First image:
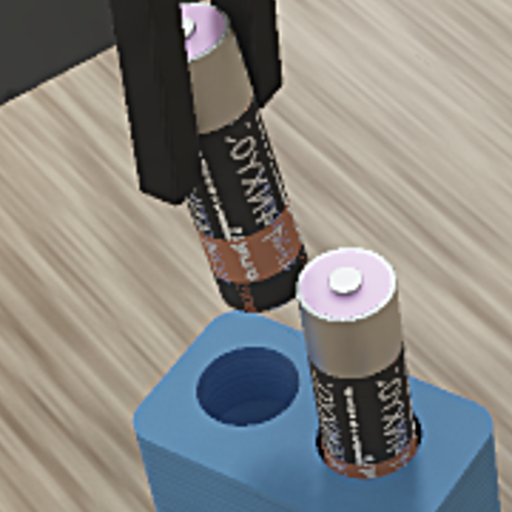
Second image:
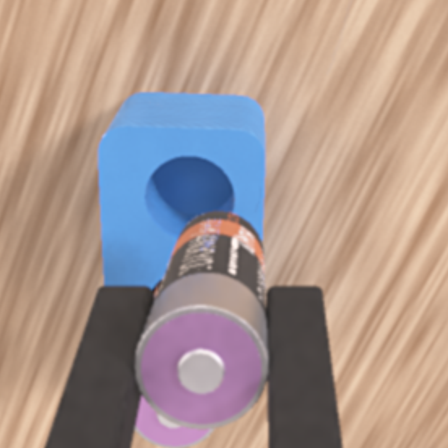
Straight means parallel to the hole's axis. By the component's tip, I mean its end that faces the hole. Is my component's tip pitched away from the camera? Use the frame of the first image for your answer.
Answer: No.
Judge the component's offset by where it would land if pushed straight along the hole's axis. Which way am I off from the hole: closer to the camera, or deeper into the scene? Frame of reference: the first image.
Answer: Deeper into the scene.
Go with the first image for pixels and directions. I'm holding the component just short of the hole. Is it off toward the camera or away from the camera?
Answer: It's off away from the camera.
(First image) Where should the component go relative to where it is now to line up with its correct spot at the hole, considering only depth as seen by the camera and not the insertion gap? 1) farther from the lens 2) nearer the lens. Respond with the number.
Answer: 2
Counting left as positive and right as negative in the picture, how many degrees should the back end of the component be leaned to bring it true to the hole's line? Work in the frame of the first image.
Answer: -7°
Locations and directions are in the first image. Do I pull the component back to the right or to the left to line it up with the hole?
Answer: left
